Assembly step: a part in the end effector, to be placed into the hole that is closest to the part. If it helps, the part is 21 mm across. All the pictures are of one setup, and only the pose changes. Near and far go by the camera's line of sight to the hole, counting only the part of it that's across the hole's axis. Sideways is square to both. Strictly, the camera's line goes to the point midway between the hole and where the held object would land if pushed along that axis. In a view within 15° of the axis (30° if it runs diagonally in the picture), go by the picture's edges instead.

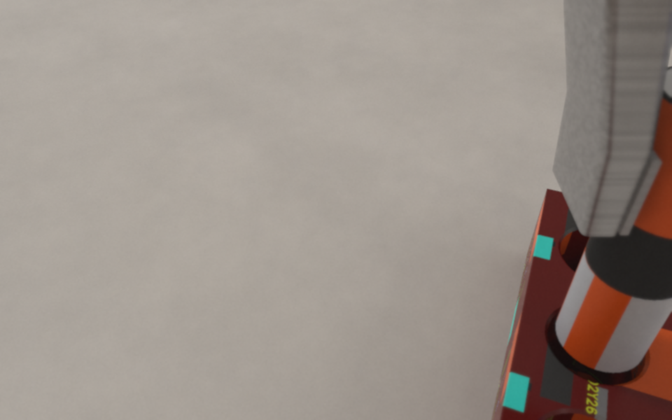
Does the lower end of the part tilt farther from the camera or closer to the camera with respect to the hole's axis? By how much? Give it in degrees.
0°
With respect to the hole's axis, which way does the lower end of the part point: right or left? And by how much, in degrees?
0°
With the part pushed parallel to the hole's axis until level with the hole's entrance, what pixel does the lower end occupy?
[596, 341]

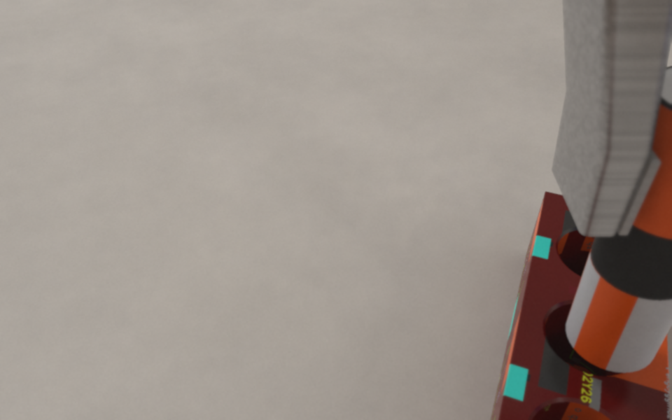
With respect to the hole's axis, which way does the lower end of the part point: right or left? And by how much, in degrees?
Right, 2°
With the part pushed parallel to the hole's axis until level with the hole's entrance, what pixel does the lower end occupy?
[599, 356]

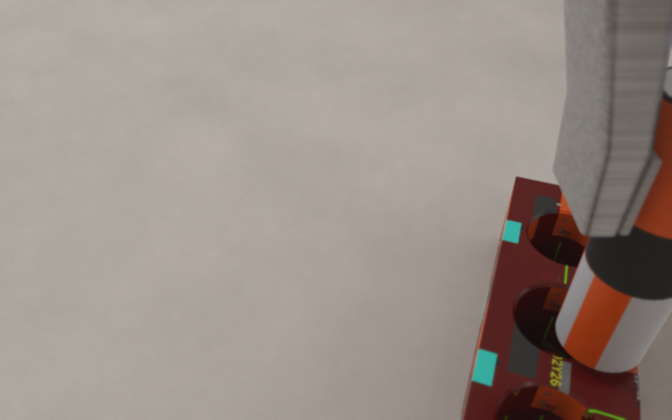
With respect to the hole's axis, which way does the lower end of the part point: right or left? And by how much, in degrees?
0°
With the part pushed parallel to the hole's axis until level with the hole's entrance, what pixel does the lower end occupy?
[595, 343]

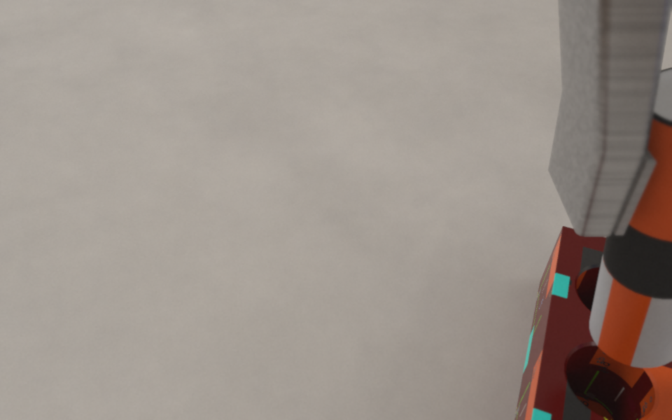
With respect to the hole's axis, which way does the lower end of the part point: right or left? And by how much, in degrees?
Right, 8°
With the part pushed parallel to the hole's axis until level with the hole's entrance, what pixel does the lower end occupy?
[603, 378]

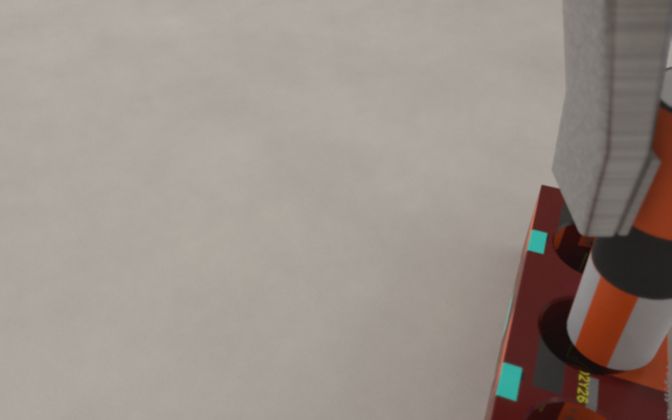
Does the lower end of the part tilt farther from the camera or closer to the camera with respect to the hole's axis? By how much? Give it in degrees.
Farther, 3°
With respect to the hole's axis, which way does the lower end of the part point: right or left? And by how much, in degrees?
Right, 2°
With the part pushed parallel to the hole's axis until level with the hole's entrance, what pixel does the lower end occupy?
[606, 341]

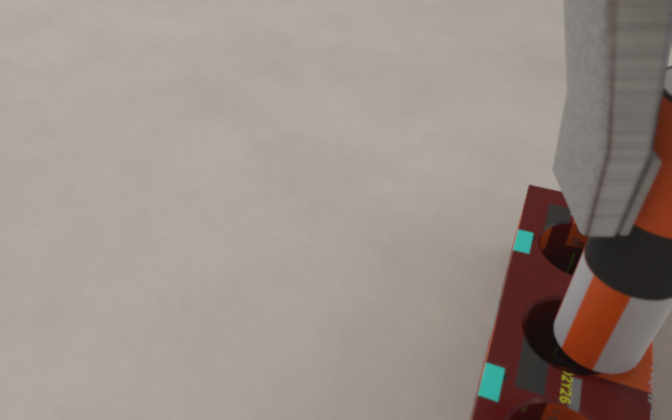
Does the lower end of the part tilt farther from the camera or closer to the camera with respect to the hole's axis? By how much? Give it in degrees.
Closer, 1°
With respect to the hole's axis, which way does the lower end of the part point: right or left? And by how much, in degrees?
0°
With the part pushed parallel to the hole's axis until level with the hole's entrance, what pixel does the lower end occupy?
[594, 342]

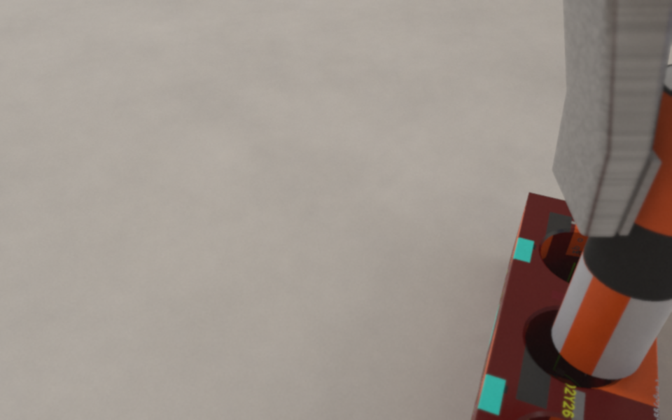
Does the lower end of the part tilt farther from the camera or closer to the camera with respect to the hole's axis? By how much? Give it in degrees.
Closer, 2°
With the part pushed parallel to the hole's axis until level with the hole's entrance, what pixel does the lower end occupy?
[594, 345]
